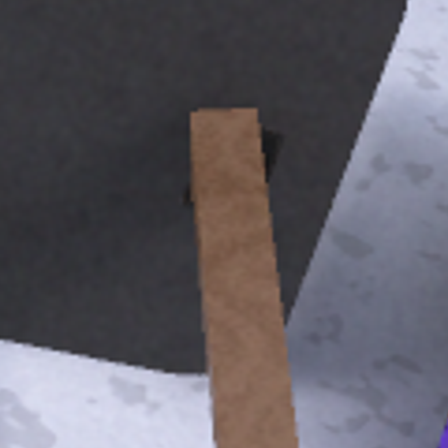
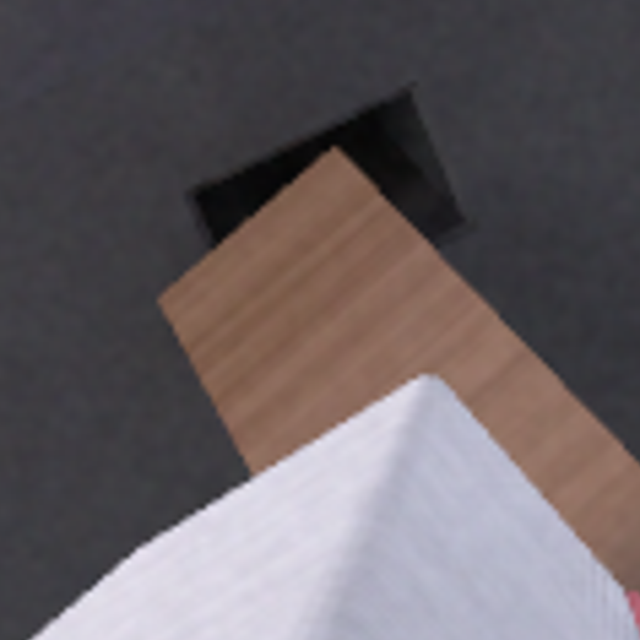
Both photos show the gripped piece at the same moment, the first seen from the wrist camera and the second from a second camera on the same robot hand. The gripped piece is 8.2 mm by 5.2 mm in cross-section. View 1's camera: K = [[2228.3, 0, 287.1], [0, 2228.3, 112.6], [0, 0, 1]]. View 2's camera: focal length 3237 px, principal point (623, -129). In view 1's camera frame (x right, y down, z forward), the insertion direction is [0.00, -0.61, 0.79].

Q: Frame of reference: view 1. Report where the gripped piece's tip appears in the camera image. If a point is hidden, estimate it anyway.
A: (223, 148)
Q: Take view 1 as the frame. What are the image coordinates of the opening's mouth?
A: (232, 170)
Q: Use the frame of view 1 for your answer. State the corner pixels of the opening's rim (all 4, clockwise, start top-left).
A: (212, 121), (280, 136), (251, 217), (185, 202)
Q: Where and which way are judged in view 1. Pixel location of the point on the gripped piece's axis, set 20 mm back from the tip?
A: (242, 327)
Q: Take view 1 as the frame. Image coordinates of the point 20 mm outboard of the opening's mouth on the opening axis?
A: (226, 345)
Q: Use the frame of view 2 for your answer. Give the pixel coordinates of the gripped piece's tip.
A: (291, 273)
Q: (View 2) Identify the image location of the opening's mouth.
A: (333, 211)
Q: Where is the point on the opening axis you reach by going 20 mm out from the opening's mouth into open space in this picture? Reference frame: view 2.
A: (473, 399)
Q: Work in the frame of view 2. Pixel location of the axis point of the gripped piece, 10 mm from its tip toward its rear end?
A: (341, 341)
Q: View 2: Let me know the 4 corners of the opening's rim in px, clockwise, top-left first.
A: (194, 197), (412, 93), (468, 225), (254, 329)
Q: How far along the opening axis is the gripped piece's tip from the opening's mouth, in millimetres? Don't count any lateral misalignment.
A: 0.5 mm
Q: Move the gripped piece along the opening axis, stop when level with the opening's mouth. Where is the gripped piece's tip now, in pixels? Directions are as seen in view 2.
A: (289, 269)
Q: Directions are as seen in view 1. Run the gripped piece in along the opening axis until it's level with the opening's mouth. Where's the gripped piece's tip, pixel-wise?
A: (224, 145)
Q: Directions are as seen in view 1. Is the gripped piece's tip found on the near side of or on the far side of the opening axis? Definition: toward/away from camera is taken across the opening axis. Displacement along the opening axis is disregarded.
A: near side
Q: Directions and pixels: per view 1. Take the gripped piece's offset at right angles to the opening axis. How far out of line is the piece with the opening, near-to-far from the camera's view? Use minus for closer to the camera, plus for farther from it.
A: -2.5 mm
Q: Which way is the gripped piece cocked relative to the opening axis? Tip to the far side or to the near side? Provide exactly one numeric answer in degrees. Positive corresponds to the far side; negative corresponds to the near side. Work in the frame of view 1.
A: -1
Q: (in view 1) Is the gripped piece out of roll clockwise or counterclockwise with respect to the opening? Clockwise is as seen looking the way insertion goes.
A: counterclockwise
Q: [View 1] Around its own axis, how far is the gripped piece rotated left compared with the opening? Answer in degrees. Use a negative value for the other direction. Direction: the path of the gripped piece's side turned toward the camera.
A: 16
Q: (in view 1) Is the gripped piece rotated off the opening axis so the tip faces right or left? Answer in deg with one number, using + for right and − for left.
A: -5
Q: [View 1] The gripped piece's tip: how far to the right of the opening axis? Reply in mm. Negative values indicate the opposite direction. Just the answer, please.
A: -0.7
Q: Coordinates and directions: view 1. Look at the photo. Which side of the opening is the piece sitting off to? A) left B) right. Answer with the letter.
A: A
